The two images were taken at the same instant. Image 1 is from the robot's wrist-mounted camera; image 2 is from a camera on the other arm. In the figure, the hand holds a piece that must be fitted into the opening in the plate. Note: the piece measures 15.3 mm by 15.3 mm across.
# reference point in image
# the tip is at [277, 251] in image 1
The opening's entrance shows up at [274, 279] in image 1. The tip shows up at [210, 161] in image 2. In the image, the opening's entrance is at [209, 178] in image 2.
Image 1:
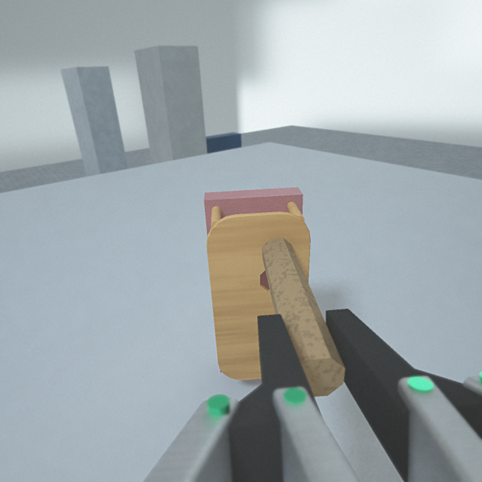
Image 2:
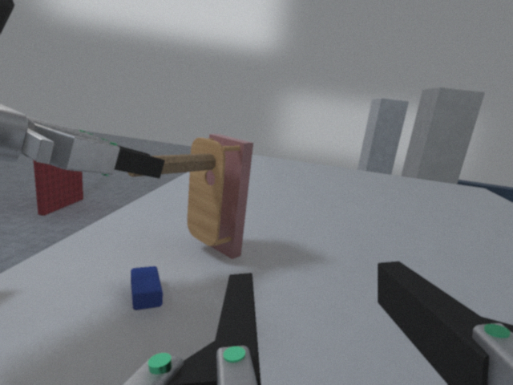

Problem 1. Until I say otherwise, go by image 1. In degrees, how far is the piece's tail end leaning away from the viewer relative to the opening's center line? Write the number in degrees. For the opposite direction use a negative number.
0
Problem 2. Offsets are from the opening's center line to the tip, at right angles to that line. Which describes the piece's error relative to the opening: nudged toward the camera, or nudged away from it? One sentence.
It's nudged toward the camera.
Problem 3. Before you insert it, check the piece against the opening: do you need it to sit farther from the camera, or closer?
Farther
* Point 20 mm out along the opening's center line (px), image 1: [280, 301]
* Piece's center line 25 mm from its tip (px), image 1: [285, 277]
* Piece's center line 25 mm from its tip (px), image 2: [189, 163]
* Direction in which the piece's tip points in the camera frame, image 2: [0.68, -0.13, 0.72]
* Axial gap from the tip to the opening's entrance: 1 mm
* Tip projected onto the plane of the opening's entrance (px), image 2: [211, 161]
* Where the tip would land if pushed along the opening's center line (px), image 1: [276, 250]
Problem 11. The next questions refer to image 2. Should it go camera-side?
No.
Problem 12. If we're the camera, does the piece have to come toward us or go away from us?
away from us
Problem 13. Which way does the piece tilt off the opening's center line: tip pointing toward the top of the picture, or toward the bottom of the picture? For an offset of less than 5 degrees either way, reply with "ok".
ok
